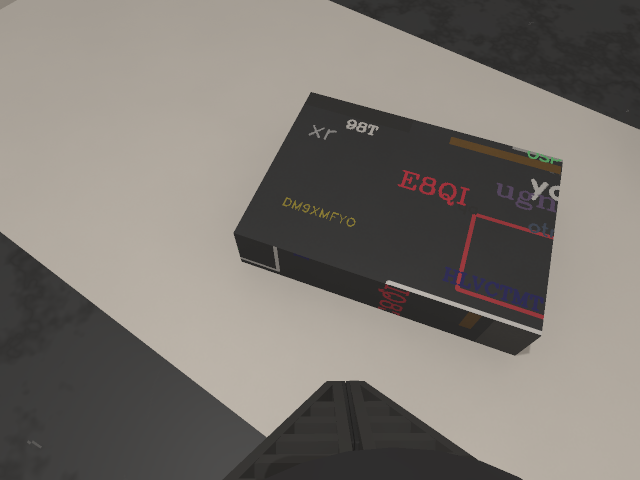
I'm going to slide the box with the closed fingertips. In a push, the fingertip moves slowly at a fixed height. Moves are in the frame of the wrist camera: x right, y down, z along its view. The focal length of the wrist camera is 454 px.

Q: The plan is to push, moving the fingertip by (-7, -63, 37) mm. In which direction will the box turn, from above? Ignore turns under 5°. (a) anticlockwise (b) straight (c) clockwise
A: c

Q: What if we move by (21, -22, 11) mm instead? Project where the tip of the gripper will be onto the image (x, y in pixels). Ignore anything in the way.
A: (409, 309)

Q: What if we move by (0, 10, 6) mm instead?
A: (344, 415)
